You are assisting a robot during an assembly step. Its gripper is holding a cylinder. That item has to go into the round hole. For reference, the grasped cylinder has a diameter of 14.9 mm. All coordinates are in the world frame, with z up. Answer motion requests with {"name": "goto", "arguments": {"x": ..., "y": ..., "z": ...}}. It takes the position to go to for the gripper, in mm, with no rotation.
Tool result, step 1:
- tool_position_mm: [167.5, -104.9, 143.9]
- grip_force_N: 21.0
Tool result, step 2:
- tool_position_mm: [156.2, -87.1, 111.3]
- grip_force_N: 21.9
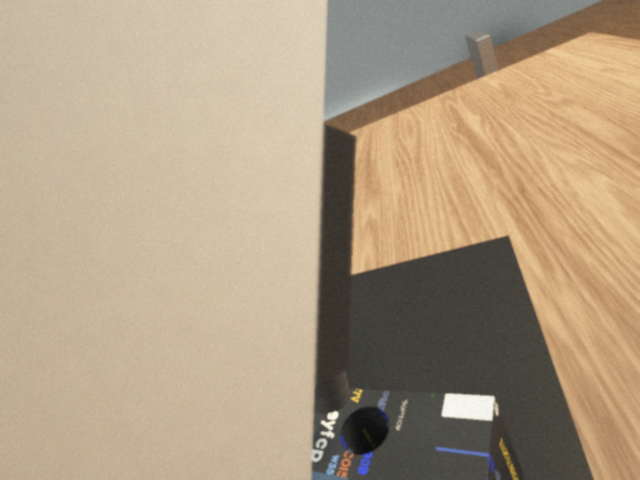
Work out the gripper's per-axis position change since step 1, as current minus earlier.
[-11.3, 17.8, -32.6]

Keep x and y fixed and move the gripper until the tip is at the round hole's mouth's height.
{"name": "goto", "arguments": {"x": 156.2, "y": -87.1, "z": 98.3}}
